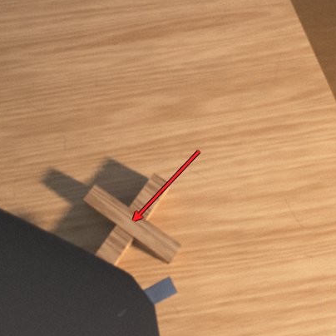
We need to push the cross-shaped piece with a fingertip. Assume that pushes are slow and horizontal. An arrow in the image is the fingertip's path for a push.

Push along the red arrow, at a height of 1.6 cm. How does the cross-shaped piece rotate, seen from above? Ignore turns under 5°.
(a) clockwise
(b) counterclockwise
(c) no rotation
c
